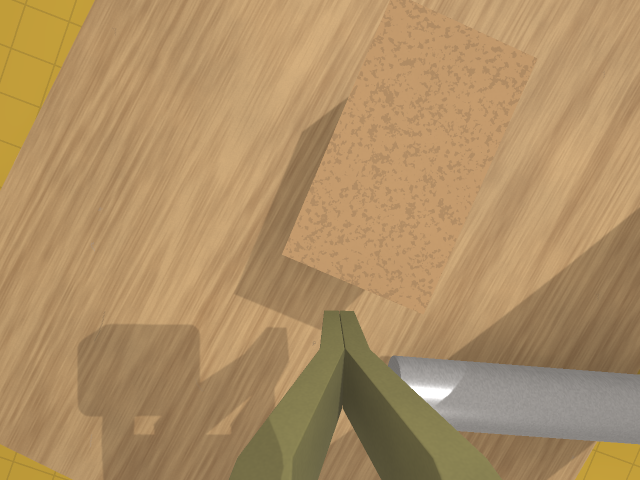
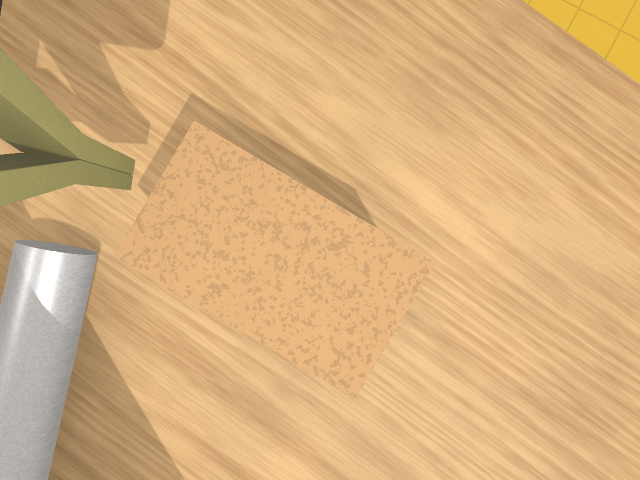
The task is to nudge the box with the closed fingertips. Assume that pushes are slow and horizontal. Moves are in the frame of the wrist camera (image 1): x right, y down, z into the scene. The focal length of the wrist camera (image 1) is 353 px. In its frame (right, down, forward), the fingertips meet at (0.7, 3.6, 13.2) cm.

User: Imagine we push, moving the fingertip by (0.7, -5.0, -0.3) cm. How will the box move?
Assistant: It slides, and turns clockwise by about 10° (seen from above).

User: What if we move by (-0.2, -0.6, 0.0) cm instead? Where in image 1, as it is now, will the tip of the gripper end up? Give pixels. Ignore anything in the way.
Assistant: (333, 322)

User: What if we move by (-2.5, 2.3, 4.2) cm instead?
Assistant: (283, 361)
